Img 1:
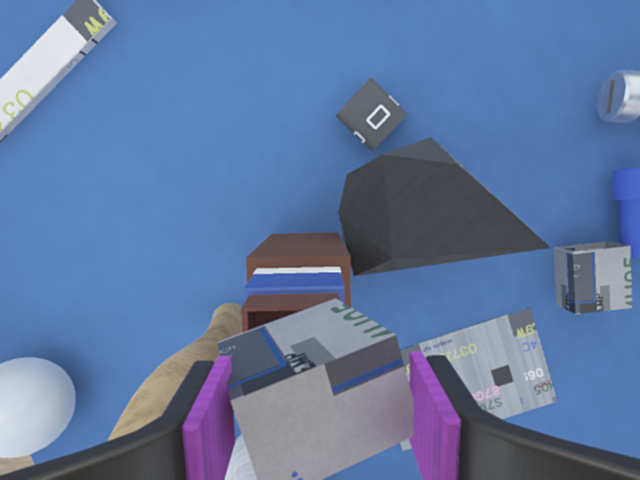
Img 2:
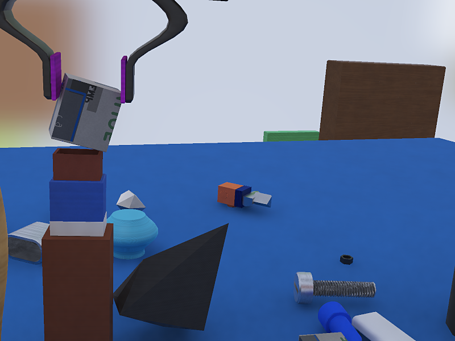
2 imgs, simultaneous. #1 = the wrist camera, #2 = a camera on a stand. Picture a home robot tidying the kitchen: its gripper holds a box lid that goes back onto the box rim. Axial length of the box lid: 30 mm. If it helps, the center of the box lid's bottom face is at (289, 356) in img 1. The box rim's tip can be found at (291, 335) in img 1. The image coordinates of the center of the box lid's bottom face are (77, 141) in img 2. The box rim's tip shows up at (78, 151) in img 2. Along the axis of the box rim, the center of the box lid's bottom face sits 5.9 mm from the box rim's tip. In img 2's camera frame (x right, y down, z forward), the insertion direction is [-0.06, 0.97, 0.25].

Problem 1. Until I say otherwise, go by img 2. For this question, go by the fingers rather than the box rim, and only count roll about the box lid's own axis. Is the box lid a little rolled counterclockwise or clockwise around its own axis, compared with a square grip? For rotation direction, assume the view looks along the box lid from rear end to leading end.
counterclockwise
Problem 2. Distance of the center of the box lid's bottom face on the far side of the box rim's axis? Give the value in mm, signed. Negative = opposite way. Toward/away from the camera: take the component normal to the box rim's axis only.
-3
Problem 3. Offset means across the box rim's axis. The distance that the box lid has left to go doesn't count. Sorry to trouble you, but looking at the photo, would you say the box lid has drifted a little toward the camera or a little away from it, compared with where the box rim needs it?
toward
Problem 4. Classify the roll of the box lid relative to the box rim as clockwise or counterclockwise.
counterclockwise
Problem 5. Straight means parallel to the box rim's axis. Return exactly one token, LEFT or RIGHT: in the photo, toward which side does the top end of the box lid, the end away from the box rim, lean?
RIGHT
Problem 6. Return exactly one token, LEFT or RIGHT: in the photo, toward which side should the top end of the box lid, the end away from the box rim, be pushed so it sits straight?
LEFT
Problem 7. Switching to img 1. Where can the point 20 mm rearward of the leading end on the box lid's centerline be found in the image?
(314, 392)
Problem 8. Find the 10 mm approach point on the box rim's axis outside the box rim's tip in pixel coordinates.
(289, 350)
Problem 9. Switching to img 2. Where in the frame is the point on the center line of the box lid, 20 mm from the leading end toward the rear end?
(88, 103)
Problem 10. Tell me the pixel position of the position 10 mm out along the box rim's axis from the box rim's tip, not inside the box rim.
(78, 132)
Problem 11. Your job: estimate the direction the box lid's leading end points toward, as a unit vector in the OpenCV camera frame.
[-0.33, 0.93, 0.18]
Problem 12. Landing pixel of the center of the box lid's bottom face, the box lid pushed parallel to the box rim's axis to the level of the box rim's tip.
(77, 152)
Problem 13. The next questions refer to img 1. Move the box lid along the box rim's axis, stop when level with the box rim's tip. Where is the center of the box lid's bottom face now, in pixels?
(291, 346)
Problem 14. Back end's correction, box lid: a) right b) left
b
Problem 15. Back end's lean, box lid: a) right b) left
a
